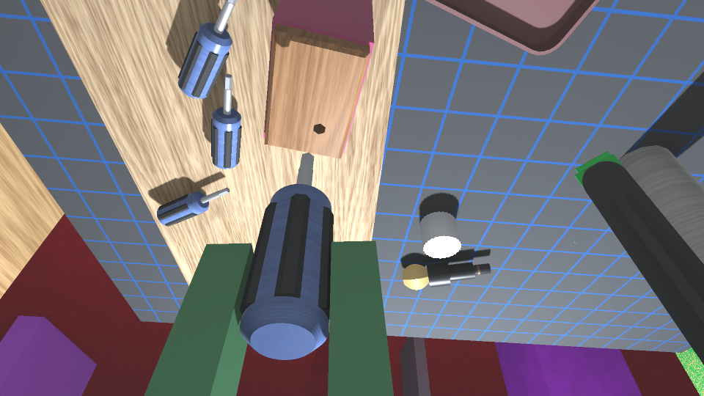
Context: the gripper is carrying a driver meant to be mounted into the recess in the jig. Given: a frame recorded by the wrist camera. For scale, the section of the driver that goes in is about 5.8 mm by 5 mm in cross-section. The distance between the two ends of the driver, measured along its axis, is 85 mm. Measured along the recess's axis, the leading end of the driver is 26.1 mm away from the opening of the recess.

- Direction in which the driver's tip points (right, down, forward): [-0.03, -0.60, 0.80]
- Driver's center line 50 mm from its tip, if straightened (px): (291, 256)
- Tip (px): (307, 157)
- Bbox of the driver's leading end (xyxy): [301, 152, 314, 163]
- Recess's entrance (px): (319, 129)
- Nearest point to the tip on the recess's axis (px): (314, 165)

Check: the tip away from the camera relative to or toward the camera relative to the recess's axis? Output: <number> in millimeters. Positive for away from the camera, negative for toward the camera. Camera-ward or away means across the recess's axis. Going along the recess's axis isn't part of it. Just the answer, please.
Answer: -3.4

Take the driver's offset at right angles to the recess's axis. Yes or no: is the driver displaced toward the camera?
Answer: Yes

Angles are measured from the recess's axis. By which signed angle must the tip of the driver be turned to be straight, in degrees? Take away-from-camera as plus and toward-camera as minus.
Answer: -9.6°

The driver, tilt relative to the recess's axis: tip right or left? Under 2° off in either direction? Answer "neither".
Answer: neither
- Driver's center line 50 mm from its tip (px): (296, 240)
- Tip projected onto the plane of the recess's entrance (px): (313, 121)
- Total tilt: 9.7°
